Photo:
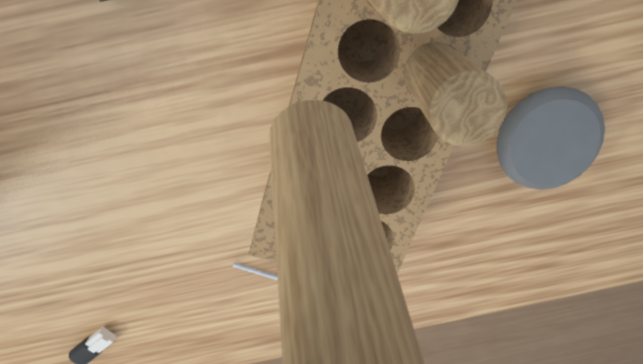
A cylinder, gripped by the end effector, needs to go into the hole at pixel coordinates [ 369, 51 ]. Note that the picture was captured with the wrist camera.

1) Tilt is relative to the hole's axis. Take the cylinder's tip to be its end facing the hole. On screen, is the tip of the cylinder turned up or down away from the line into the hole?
up
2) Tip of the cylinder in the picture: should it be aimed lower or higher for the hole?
lower
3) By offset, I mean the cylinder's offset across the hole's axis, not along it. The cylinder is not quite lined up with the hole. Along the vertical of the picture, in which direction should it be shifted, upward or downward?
Upward
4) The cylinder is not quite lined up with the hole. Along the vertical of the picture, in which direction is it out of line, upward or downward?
Downward
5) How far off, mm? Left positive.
25 mm
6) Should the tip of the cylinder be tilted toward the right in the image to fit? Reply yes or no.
yes
